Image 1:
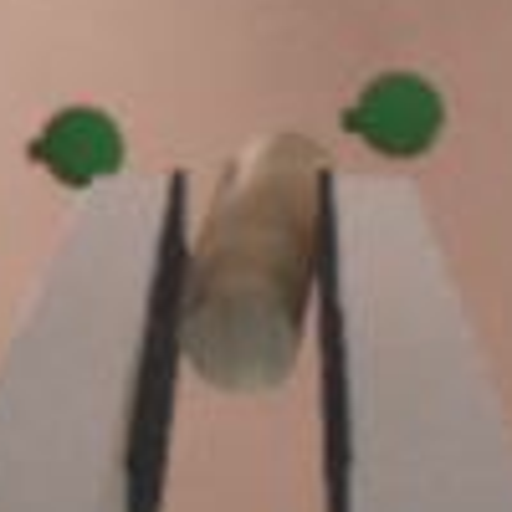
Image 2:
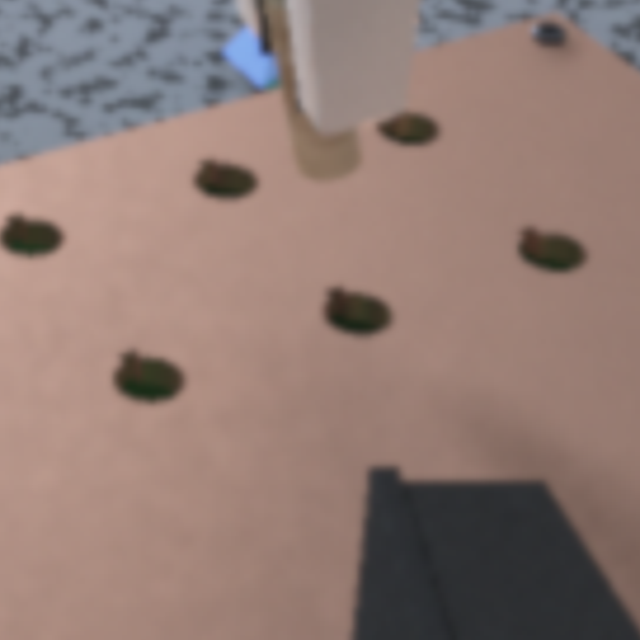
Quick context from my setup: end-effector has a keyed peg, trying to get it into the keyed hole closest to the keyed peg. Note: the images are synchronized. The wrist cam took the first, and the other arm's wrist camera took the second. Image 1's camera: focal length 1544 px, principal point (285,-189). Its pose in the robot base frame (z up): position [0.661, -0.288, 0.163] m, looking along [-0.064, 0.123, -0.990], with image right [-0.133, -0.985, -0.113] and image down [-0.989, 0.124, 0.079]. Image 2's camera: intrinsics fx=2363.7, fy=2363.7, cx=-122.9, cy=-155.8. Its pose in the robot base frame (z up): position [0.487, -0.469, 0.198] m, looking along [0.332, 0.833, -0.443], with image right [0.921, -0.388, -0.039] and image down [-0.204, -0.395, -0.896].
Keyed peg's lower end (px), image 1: (289,173)
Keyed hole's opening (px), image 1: (399,115)
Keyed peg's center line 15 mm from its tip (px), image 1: (261,271)
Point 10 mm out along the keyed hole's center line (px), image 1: (394,146)
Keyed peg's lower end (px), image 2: (328,160)
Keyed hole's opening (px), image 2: (357,313)
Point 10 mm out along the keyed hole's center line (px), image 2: (361,245)
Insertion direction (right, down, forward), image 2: [0.04, 0.90, 0.44]
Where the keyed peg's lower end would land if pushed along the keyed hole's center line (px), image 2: (322,273)
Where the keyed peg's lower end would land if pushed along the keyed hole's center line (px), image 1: (309,118)
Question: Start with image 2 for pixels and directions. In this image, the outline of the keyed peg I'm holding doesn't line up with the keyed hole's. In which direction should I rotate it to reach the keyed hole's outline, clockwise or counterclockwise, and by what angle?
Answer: Counterclockwise, 8.5°.
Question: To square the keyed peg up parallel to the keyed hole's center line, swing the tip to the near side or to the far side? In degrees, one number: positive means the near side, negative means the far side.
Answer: 3.2
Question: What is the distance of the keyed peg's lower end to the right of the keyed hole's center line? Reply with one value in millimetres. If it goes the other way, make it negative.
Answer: -4
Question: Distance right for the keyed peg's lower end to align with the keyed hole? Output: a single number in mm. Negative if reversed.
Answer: 4
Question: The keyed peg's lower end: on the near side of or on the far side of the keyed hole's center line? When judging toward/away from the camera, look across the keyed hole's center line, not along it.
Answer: Far side
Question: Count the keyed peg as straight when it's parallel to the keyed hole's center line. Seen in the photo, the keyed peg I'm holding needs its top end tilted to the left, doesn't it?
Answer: No
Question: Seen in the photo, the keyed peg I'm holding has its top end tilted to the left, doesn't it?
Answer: Yes
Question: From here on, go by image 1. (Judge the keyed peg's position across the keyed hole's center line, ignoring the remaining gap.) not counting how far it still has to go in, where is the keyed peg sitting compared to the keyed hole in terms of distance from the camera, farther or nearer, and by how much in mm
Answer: farther, 3 mm
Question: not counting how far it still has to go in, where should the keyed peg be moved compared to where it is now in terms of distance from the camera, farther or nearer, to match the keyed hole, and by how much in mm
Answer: nearer, 3 mm
